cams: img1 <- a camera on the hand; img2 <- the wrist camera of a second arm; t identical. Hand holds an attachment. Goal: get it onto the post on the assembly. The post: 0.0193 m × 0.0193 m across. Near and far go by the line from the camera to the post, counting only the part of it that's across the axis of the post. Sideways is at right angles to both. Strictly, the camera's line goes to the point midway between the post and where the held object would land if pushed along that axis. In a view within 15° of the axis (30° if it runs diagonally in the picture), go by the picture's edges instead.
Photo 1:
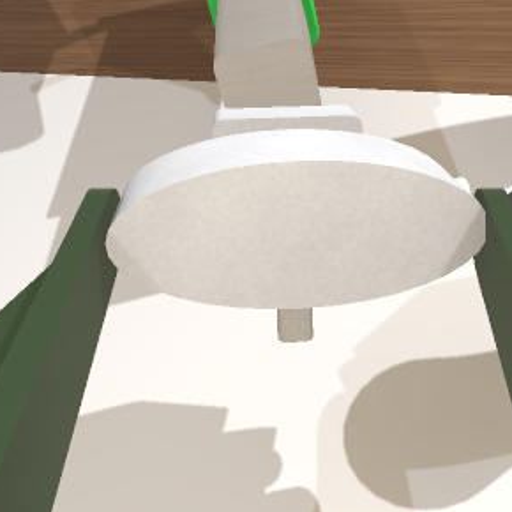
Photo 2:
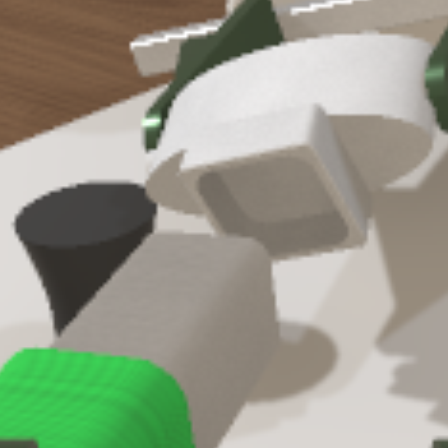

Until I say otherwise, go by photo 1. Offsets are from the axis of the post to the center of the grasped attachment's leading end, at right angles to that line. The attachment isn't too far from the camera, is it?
Yes, it is.
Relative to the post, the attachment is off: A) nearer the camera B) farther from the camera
B
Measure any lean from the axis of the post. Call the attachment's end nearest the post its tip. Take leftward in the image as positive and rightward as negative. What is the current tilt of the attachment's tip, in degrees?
3°
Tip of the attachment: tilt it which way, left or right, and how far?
3° to the right
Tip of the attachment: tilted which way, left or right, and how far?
3° to the left
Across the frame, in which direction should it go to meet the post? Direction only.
left
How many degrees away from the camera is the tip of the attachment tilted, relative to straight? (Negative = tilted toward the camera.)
20°
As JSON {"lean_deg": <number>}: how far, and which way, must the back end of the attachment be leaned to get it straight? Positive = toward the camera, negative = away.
{"lean_deg": -20}
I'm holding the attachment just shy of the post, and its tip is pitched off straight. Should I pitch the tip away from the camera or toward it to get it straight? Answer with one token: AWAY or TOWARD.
TOWARD
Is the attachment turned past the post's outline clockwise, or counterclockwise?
clockwise
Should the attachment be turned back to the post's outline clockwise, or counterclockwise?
counterclockwise
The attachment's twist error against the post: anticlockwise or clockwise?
The twist error is clockwise.
